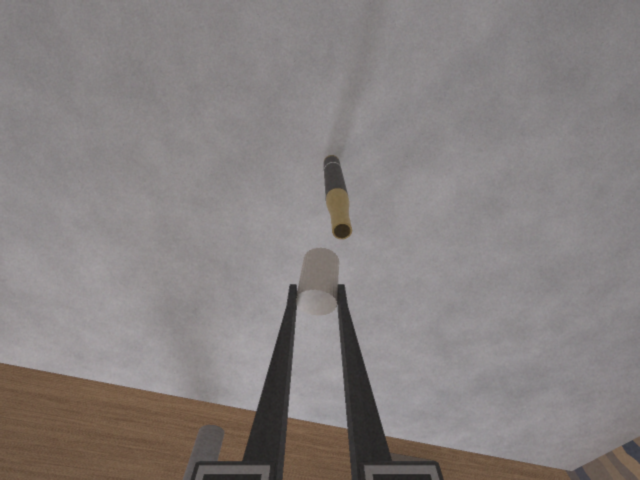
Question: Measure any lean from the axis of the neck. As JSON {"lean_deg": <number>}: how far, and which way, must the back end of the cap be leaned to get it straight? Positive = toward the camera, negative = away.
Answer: {"lean_deg": 9}
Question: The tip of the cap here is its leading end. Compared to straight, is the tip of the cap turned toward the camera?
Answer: Yes
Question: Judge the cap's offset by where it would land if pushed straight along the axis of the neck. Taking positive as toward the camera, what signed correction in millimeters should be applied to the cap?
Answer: +7.8 mm
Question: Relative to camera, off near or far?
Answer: Far
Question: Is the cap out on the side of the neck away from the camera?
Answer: Yes
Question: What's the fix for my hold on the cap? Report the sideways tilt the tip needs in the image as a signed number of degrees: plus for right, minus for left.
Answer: -6°
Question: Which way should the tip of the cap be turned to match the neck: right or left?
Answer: Left
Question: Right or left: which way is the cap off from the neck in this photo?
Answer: It's off to the left.
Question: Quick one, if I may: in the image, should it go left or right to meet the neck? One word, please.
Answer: right
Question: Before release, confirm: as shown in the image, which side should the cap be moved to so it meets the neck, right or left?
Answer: Right
